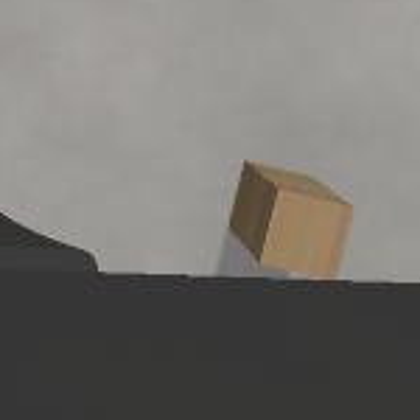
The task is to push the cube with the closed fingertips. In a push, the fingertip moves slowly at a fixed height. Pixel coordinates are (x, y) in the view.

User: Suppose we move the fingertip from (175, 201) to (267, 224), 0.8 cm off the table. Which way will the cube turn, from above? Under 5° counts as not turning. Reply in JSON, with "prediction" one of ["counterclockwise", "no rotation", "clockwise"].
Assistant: {"prediction": "counterclockwise"}
